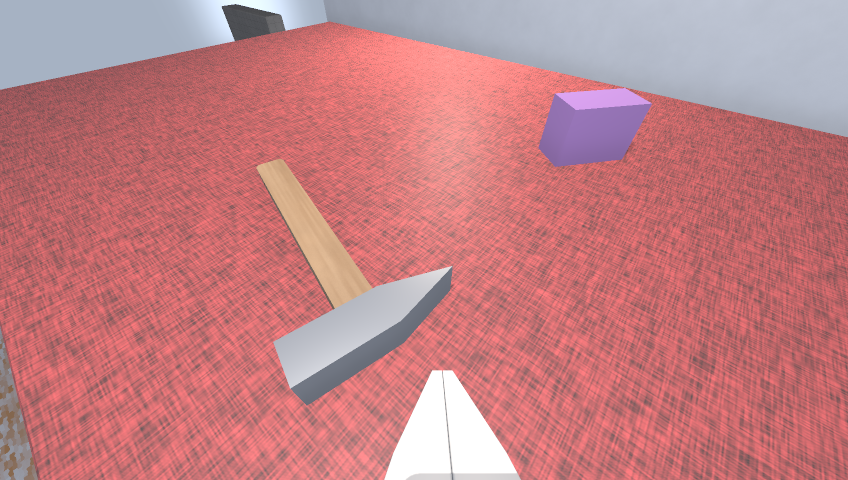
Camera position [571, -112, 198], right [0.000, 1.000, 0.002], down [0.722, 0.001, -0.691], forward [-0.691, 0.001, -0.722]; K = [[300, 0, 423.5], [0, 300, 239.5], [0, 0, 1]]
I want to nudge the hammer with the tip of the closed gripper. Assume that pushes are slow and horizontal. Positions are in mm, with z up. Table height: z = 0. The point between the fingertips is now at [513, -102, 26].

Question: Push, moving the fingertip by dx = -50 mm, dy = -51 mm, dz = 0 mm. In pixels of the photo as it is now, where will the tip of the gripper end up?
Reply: [362, 300]

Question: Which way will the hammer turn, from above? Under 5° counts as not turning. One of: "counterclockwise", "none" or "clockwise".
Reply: counterclockwise
